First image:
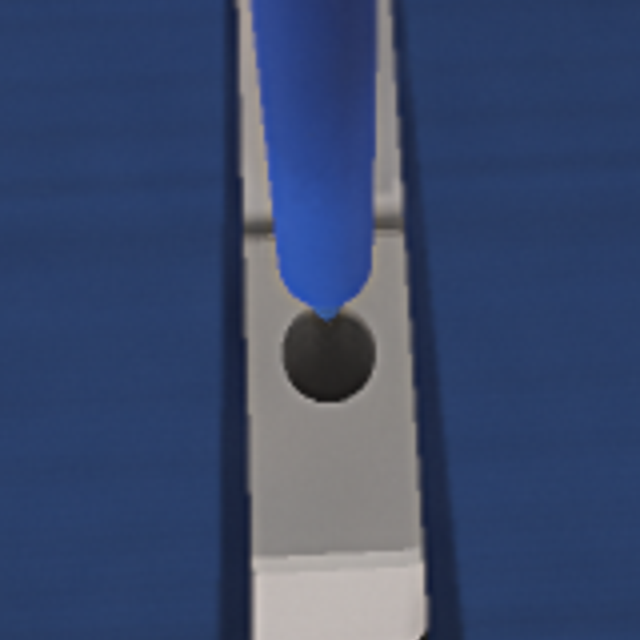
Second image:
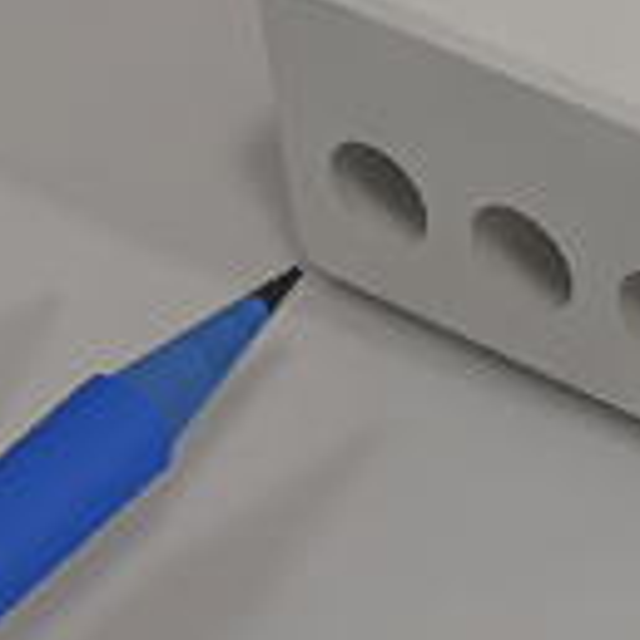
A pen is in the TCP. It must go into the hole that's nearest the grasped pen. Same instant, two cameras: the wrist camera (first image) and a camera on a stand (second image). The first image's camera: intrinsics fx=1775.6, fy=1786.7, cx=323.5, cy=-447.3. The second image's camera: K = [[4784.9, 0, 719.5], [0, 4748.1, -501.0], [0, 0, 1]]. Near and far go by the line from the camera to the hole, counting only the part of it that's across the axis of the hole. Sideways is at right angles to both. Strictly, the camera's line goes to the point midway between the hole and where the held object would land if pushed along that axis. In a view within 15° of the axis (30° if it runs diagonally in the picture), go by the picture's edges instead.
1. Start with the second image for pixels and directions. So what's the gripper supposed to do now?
It's lined up and straight, so slide it straight in.

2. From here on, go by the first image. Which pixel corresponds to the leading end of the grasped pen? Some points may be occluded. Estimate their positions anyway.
[327, 319]

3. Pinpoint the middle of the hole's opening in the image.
[329, 352]

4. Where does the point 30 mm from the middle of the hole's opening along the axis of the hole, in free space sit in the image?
[323, 240]

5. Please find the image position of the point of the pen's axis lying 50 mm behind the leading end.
[317, 85]

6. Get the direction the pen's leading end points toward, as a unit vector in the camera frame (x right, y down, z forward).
[0.01, 0.63, 0.78]

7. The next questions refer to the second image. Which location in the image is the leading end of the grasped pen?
[297, 271]

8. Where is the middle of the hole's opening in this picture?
[378, 194]

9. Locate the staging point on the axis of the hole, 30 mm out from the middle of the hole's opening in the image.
[66, 472]

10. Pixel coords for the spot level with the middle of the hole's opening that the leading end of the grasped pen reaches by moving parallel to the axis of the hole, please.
[378, 199]

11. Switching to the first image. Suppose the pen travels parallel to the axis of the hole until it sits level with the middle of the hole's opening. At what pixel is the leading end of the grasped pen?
[329, 347]
